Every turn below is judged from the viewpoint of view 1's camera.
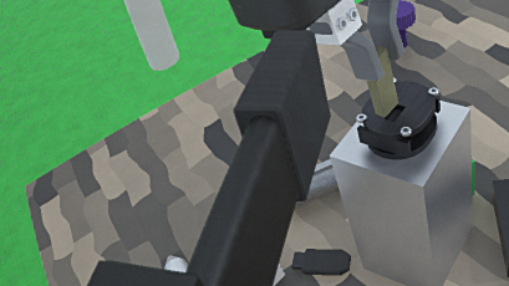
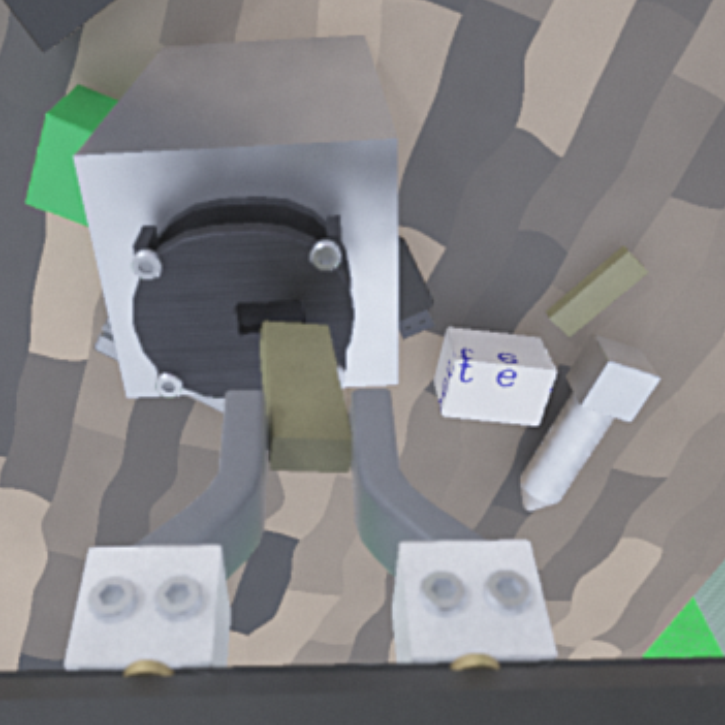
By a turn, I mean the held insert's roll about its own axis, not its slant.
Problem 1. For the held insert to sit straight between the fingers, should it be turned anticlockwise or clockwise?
anticlockwise

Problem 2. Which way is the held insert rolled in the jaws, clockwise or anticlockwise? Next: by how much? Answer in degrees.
clockwise, 7 degrees
